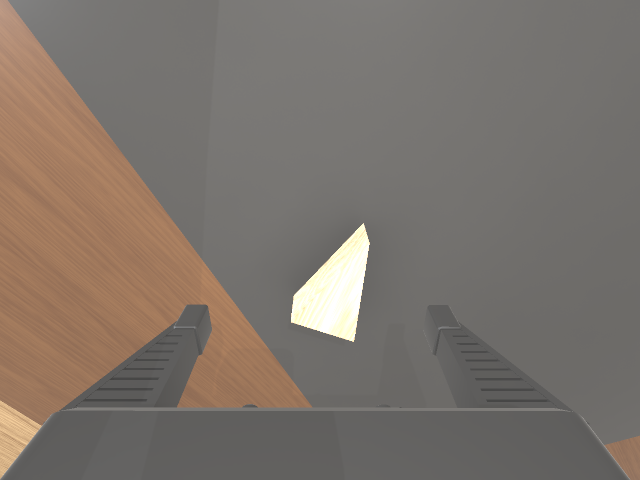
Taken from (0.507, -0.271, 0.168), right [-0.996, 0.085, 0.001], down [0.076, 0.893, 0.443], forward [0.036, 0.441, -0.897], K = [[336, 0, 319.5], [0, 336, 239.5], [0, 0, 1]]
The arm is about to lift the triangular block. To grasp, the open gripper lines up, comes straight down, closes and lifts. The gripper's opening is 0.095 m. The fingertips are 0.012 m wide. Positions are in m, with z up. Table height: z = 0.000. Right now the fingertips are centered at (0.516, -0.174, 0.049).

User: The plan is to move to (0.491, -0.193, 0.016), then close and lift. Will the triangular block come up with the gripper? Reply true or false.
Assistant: true

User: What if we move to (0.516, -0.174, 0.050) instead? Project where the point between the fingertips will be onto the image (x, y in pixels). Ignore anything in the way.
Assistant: (317, 318)

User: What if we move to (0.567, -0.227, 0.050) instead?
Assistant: (171, 216)

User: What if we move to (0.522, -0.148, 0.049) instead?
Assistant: (310, 362)
